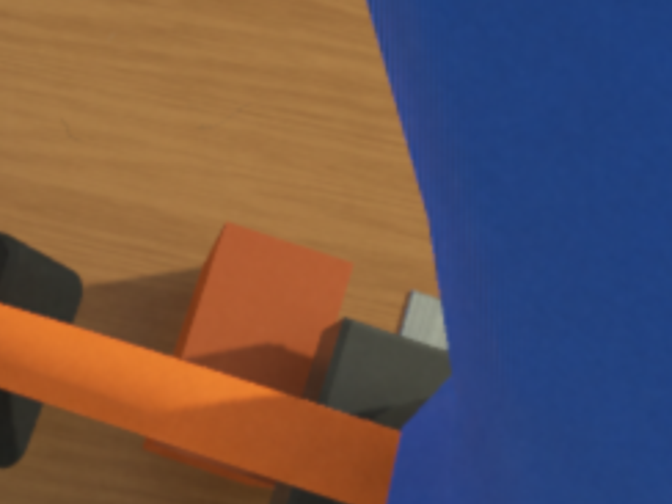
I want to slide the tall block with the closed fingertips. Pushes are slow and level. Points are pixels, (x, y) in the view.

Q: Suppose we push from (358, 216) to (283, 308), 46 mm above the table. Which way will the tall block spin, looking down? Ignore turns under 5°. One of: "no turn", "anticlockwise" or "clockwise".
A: no turn
